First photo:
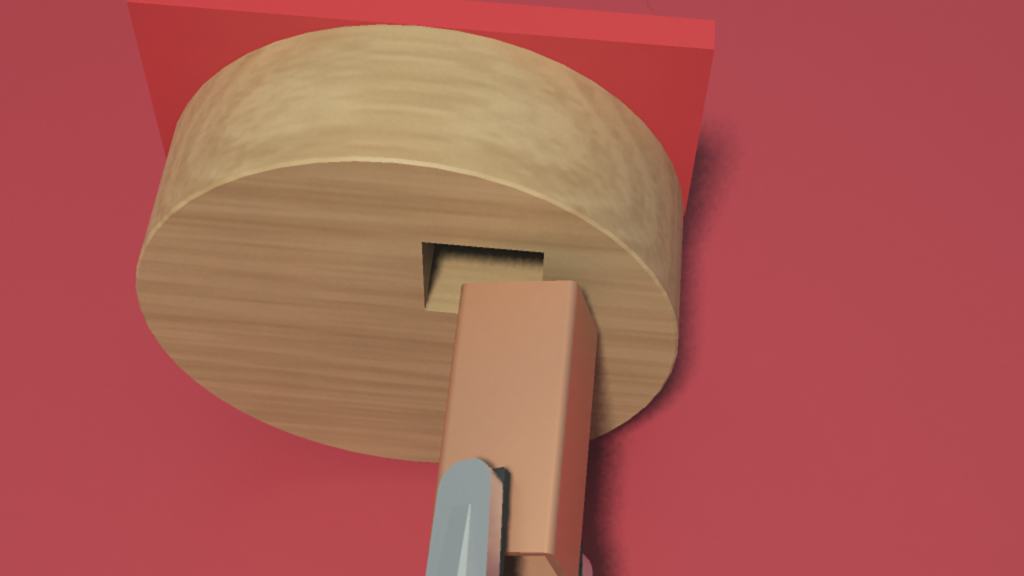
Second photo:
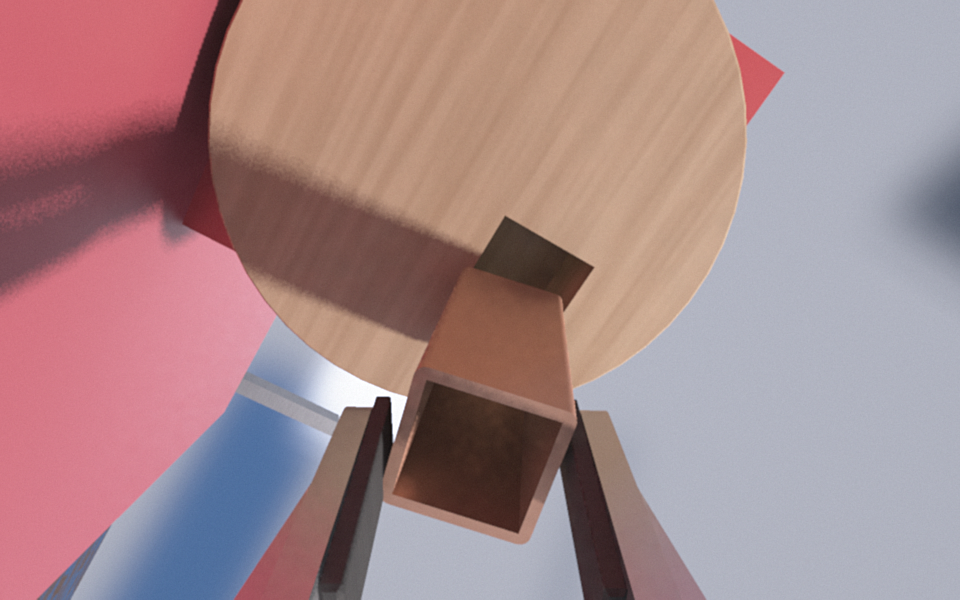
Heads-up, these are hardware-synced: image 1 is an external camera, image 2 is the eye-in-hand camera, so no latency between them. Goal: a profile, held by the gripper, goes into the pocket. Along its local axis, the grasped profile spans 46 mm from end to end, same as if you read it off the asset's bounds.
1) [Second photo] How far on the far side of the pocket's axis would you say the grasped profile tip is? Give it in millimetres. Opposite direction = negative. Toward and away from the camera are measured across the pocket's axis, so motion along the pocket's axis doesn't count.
6.4
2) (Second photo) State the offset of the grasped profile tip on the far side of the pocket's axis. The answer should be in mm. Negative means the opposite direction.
6.4
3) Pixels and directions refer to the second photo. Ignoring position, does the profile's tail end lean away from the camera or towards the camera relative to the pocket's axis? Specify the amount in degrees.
4.5° towards
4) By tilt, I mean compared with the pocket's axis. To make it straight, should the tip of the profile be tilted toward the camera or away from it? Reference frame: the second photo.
The tip should be tilted 4.5° toward the camera.
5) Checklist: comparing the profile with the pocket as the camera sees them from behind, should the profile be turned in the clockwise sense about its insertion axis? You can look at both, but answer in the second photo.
Yes
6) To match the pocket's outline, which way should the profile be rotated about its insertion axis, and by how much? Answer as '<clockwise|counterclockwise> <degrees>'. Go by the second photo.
clockwise 13.6
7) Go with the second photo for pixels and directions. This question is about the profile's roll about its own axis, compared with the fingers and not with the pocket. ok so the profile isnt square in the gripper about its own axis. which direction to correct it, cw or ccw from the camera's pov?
ccw
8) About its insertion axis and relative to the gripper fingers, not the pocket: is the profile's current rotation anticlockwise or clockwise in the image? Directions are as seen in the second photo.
clockwise
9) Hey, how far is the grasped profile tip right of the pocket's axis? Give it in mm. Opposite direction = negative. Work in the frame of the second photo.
-6.0
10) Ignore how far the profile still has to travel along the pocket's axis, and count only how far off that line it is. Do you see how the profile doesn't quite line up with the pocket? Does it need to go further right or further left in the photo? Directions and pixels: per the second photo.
It needs to go further right.
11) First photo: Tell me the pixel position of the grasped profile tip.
(530, 309)
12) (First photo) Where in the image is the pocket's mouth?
(482, 282)
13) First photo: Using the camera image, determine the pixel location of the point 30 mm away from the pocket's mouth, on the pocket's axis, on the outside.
(463, 434)
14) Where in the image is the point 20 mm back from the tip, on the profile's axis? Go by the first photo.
(519, 417)
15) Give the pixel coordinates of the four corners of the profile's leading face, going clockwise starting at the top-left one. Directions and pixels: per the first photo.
(459, 283), (577, 280), (599, 335), (488, 337)
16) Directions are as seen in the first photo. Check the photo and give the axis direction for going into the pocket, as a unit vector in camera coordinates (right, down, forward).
[0.09, -0.82, 0.57]
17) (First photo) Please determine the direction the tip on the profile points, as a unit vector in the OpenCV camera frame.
[0.10, -0.88, 0.47]
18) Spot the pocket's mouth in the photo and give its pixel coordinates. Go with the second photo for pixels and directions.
(522, 285)
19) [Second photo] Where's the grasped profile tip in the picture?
(498, 327)
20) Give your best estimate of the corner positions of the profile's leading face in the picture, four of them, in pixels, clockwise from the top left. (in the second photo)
(463, 264), (564, 296), (530, 387), (435, 357)
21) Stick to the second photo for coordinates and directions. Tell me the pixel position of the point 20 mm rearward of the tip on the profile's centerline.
(490, 370)
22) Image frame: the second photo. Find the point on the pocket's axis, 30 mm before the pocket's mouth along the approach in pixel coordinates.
(537, 352)
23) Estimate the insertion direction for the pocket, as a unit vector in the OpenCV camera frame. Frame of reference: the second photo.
[-0.01, -0.37, 0.93]
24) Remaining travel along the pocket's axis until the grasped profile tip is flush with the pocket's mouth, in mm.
4.4 mm
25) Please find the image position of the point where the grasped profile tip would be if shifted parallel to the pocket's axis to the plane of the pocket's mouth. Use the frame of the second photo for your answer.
(497, 319)
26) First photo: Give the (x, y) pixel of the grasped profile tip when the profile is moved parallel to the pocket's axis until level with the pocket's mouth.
(533, 288)
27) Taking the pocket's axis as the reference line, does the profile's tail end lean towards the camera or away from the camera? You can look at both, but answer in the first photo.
Away
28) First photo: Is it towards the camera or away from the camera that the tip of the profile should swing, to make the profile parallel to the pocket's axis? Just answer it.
Away
